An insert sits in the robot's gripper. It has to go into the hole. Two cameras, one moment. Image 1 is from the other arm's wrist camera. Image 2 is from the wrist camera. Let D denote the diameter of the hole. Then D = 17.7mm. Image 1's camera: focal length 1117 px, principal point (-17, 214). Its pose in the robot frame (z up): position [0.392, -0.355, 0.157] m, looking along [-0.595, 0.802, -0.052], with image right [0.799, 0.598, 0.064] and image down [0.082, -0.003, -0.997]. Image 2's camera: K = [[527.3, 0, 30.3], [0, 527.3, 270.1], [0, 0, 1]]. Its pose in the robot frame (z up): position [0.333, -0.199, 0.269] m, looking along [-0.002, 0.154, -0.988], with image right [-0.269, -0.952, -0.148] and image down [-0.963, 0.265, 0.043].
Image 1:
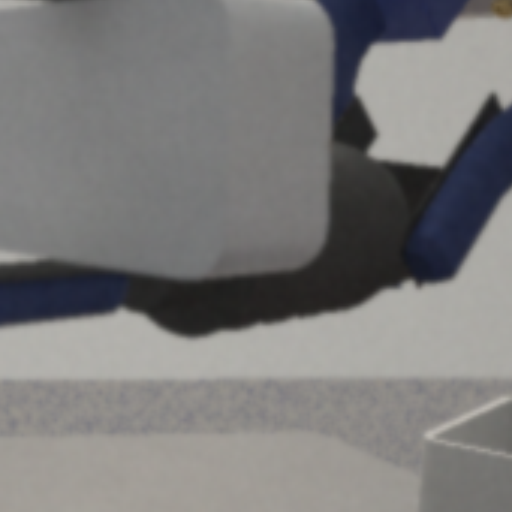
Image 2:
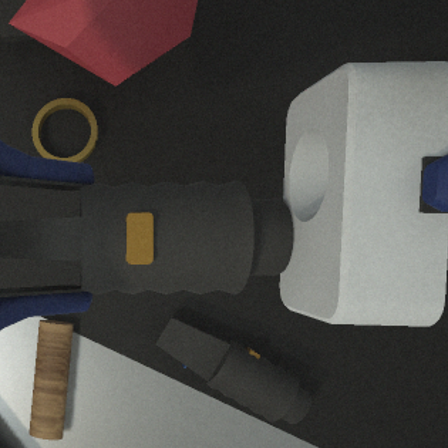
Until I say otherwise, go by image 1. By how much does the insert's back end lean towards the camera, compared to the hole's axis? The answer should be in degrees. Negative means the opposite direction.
-1

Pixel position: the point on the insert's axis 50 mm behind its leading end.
(368, 222)

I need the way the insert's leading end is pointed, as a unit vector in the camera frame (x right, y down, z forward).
[-0.79, 0.06, -0.61]

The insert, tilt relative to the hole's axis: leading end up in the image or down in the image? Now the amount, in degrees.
Down, 1°

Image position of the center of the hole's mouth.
(204, 146)

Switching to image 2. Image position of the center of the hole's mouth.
(307, 175)

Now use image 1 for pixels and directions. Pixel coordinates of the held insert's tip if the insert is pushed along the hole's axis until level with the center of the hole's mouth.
(129, 247)

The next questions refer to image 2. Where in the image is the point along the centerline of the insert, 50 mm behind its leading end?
(47, 239)

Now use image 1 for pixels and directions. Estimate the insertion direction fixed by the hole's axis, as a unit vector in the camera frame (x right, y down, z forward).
[-0.80, 0.03, -0.60]

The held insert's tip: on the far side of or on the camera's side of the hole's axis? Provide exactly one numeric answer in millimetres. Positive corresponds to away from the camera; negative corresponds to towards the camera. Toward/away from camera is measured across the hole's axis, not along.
12.7

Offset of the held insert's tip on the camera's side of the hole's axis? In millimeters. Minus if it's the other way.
-12.7

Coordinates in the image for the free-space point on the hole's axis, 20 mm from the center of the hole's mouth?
(315, 146)

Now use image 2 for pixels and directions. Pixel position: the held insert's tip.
(278, 237)

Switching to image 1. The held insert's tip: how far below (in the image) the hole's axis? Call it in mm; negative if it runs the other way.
11.6

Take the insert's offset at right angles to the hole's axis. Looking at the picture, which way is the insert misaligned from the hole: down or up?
Down

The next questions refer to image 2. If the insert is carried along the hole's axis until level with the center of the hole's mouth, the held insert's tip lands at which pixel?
(280, 237)

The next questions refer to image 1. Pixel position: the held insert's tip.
(131, 247)

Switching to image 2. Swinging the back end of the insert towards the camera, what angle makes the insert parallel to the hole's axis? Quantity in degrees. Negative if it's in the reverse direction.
-1

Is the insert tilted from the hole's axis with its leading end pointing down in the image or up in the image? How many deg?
Up, 1°
